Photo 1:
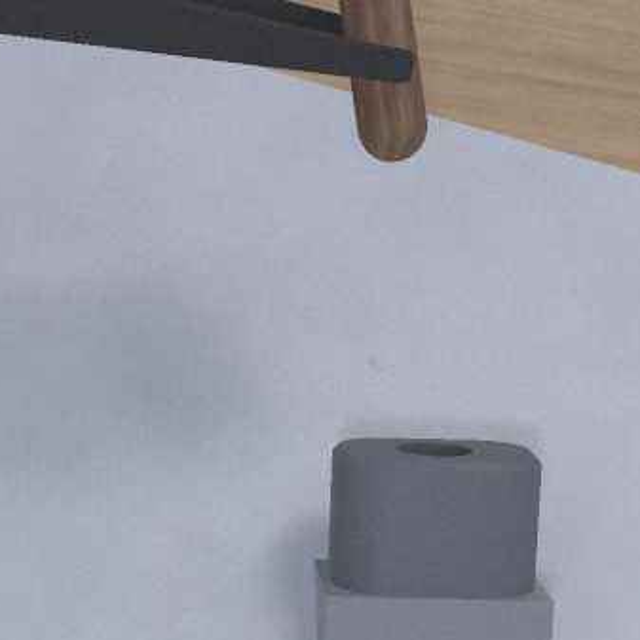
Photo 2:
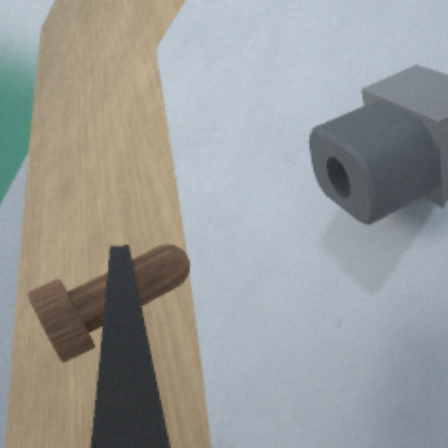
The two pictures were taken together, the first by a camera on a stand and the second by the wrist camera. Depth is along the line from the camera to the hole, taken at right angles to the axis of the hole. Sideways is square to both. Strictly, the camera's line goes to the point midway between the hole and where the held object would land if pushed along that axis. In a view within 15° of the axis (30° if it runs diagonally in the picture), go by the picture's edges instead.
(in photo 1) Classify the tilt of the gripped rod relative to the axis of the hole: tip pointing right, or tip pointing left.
right
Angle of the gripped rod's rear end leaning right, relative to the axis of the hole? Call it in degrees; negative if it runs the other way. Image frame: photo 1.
-11
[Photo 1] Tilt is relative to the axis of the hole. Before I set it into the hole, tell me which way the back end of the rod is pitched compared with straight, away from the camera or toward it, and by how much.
Away from the camera by 3°
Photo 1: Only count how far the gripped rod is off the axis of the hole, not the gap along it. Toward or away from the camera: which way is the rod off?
Toward the camera
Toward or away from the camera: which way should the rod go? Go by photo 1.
Away from the camera
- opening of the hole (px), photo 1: [434, 449]
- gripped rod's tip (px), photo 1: [397, 161]
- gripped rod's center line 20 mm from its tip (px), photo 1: [382, 58]
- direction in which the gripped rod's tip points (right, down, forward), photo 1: [0.15, 0.98, 0.11]
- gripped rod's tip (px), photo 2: [186, 256]
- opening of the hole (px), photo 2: [338, 177]
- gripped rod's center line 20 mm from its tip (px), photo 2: [126, 288]
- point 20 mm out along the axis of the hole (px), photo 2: [285, 200]
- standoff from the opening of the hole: 57.0 mm
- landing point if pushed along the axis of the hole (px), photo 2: [354, 186]
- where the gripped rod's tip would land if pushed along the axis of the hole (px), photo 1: [384, 449]
